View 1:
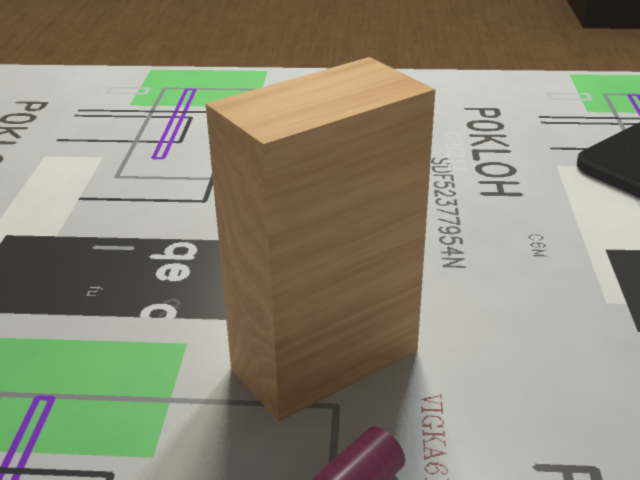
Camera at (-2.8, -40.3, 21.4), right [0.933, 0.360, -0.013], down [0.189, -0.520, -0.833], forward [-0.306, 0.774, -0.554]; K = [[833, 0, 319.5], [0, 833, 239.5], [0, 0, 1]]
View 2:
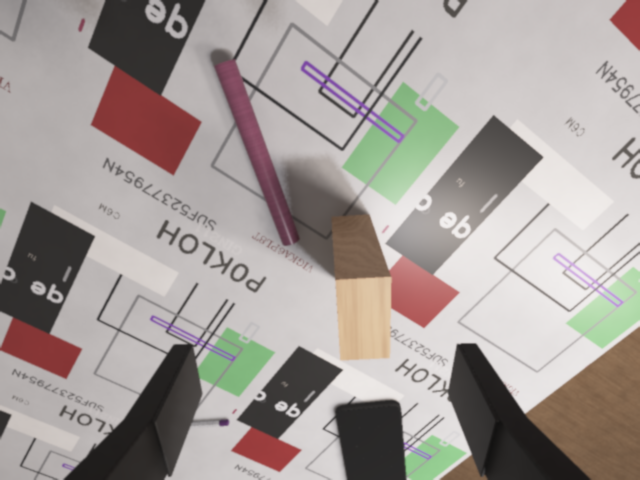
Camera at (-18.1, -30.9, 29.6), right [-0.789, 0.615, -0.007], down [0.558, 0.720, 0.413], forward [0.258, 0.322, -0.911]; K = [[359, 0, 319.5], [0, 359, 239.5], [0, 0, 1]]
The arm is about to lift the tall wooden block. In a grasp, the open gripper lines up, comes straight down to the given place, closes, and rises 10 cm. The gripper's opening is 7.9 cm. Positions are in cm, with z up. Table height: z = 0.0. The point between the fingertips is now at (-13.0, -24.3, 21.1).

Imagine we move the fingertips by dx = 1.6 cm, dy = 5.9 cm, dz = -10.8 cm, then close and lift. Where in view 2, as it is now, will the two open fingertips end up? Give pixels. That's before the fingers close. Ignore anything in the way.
(298, 312) and (420, 312)

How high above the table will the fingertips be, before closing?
10.3 cm

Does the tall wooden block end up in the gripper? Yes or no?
Yes

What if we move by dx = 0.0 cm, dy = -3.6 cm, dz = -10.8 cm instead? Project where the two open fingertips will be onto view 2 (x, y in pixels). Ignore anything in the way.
(213, 186) and (355, 185)

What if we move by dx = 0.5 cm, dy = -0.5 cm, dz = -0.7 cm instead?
(185, 351) and (424, 350)
